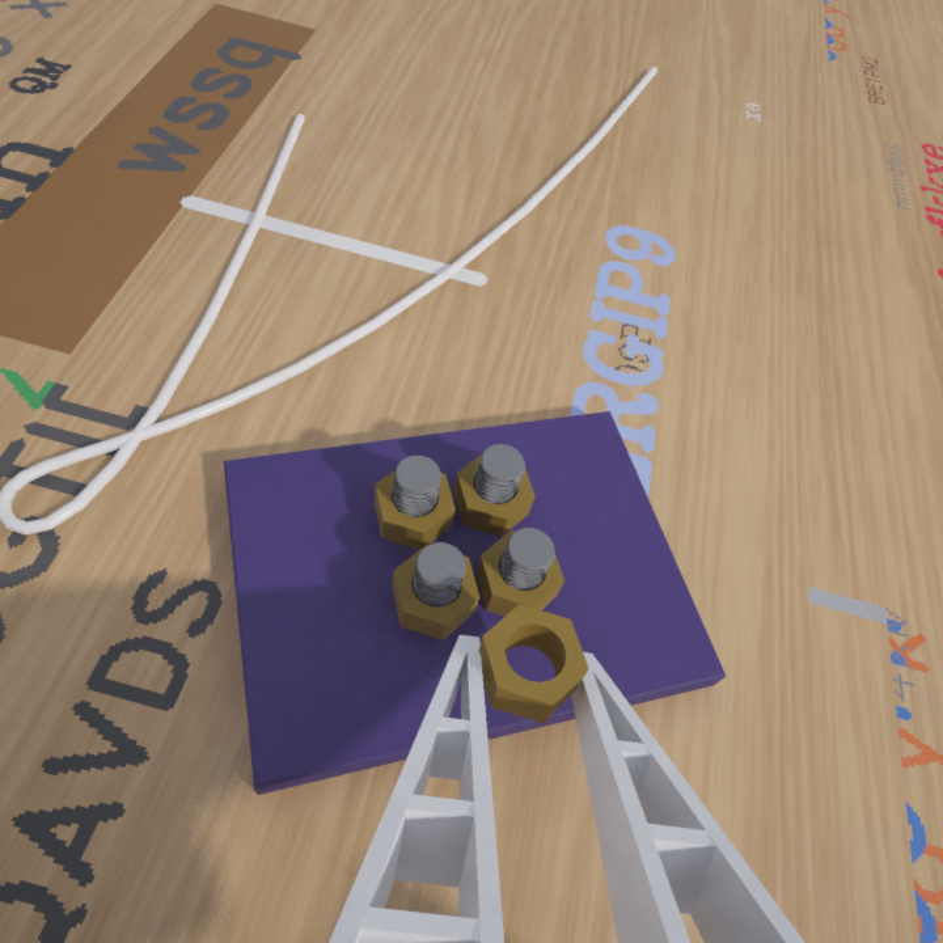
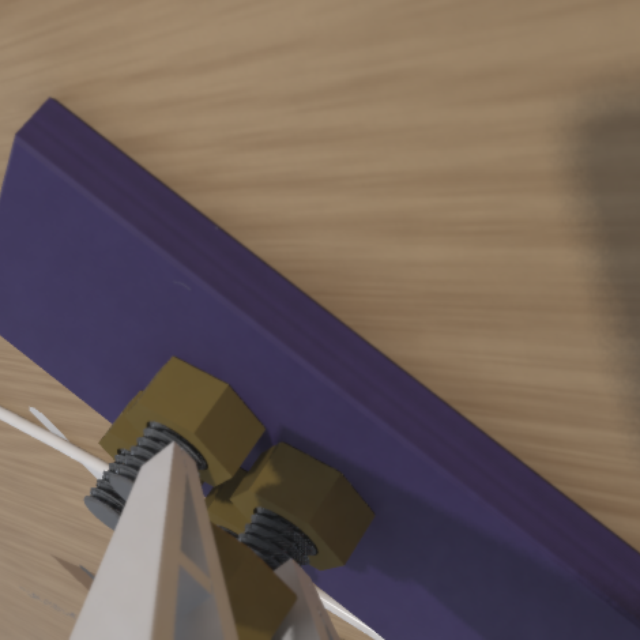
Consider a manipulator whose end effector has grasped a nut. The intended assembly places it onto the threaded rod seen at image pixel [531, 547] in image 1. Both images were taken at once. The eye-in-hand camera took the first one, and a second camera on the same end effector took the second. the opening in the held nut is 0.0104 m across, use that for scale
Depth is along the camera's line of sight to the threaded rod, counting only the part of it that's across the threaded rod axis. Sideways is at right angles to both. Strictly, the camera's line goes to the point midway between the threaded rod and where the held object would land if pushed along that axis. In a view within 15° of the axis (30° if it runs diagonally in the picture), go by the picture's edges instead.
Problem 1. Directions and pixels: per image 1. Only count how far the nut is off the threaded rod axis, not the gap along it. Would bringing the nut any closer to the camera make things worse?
Yes
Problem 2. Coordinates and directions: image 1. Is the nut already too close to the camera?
Yes
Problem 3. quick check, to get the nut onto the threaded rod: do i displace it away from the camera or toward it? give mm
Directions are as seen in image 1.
away from the camera, 25.3 mm
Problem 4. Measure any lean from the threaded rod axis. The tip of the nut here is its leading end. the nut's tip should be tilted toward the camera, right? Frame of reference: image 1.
no
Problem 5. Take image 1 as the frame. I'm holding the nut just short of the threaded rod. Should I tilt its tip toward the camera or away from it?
Away from the camera.
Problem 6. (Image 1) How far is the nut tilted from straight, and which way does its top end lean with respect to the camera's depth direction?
5 degrees, top end away from the camera
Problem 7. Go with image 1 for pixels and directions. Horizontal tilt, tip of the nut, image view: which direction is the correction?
Left
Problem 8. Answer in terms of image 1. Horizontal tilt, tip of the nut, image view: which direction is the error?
Right
